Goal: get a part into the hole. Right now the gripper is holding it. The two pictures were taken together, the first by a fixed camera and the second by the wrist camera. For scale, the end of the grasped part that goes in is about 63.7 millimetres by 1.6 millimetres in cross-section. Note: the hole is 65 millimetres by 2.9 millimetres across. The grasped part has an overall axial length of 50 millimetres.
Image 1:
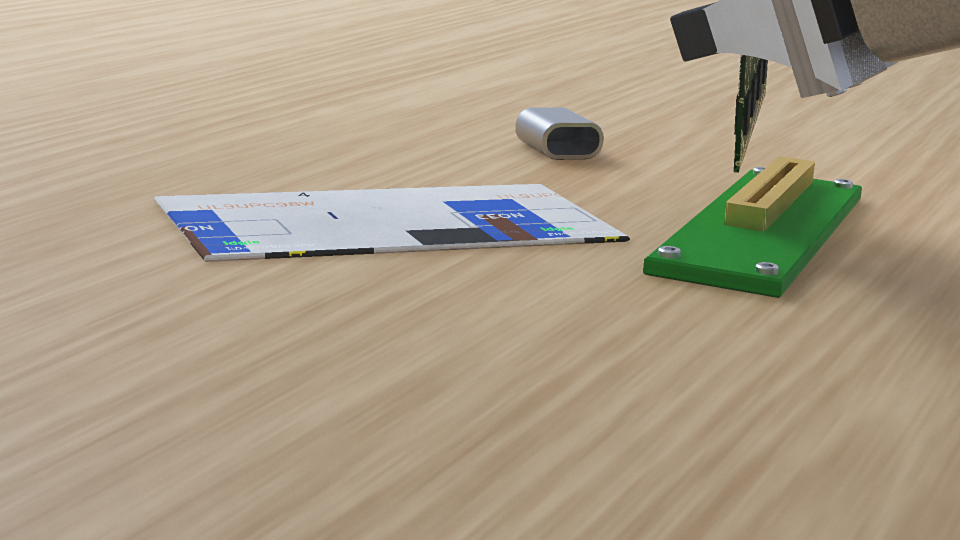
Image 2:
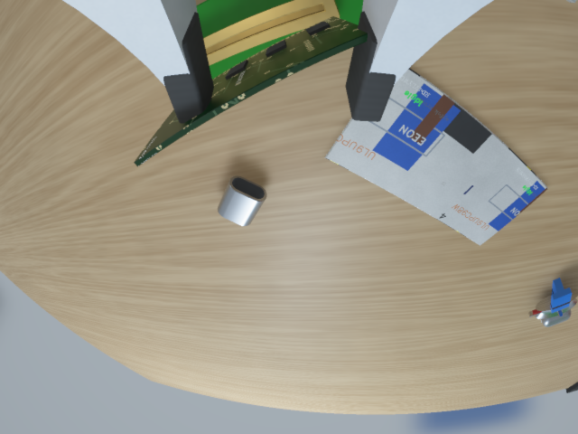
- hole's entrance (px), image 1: (773, 180)
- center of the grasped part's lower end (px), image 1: (750, 131)
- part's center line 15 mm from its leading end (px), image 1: (753, 85)
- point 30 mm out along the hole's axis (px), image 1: (784, 85)
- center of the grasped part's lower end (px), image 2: (254, 56)
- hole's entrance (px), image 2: (246, 34)
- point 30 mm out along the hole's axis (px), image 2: (219, 52)
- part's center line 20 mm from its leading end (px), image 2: (249, 69)
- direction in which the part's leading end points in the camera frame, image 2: [-0.03, -0.66, 0.75]
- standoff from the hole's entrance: 15.4 mm
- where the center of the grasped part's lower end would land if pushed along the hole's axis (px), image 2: (264, 47)
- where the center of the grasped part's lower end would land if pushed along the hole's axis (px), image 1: (744, 179)

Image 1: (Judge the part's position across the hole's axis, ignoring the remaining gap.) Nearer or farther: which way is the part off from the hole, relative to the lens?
Nearer

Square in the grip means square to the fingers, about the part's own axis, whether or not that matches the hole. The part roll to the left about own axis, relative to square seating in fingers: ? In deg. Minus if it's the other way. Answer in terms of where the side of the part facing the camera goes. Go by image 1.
-28.2

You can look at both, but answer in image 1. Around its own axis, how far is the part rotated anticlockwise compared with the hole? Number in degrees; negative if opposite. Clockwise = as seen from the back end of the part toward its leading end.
6.5

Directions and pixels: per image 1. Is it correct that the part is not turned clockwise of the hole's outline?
Yes

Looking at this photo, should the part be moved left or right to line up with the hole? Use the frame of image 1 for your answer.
It should be moved right.

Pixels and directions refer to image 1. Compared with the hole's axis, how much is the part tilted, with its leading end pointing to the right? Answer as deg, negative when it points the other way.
2.6

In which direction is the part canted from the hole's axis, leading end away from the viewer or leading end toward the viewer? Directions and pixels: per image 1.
away

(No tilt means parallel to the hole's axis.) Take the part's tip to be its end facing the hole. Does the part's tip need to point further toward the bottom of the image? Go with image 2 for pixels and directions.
No

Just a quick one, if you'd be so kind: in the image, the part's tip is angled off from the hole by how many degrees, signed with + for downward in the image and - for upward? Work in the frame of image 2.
+4.1°
